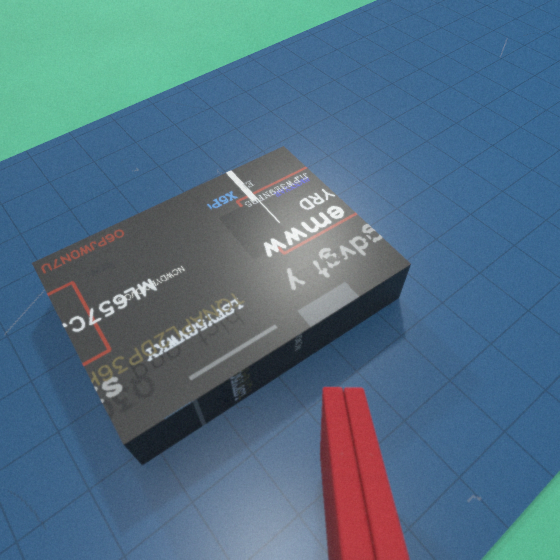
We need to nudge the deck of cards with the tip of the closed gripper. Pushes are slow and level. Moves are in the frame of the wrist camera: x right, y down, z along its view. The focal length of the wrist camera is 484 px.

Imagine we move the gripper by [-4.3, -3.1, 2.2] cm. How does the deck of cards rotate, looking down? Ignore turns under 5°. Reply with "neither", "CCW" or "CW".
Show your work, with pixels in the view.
The push goes from [340, 420] to [190, 296].
In the view, it goes mostly left.
The center of mass is at [223, 281]. Projected to the push's height, it's at [222, 273].
The push's line passes below the center of mass.
Pushing left, below the center of mass, turns it clockwise.
Answer: CW
